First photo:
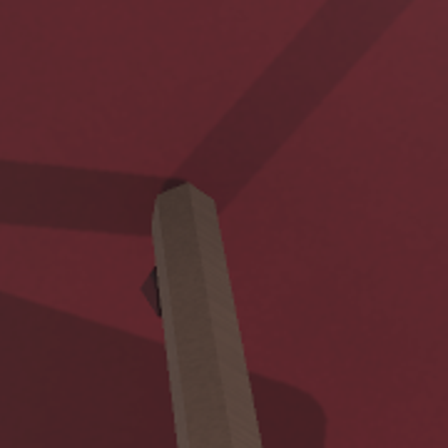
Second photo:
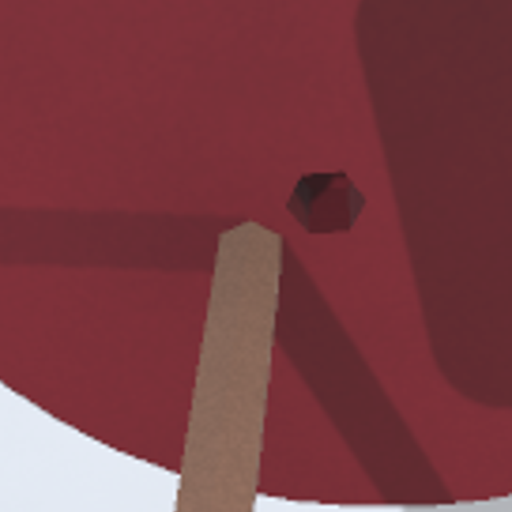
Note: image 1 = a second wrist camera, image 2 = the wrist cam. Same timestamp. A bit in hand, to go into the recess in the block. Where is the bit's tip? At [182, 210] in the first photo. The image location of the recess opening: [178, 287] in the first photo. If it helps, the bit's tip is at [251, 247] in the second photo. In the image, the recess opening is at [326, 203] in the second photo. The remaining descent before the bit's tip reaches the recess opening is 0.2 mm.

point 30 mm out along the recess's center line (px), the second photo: [322, 463]
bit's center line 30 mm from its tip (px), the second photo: [215, 506]
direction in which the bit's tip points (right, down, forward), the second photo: [0.09, -0.67, 0.73]
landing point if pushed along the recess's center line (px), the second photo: [251, 246]
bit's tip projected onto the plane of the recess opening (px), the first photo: [182, 209]
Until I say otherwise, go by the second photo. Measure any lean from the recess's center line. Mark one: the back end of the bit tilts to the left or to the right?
left
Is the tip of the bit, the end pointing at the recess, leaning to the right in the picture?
Yes
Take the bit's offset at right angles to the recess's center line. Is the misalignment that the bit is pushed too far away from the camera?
Yes
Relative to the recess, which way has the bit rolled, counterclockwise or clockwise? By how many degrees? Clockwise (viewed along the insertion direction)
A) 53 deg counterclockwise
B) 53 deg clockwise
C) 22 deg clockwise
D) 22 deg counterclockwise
D
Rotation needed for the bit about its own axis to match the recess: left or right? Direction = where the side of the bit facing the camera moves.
right
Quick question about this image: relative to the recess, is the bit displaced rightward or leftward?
It's displaced leftward.
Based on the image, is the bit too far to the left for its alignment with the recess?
Yes
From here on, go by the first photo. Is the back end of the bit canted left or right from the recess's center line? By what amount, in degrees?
right, 2 deg
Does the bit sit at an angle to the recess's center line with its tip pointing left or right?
left
